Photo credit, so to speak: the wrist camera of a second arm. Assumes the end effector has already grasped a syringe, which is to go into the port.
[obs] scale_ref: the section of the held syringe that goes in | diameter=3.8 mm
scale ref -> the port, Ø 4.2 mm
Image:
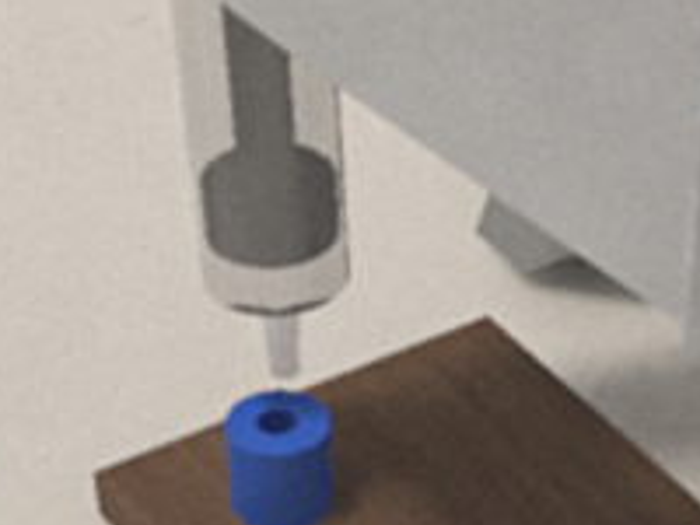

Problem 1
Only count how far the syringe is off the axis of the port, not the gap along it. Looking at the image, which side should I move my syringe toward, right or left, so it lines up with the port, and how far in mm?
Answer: Left, 1.1 mm

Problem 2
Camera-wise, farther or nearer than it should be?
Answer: Farther

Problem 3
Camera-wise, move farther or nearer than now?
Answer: Nearer
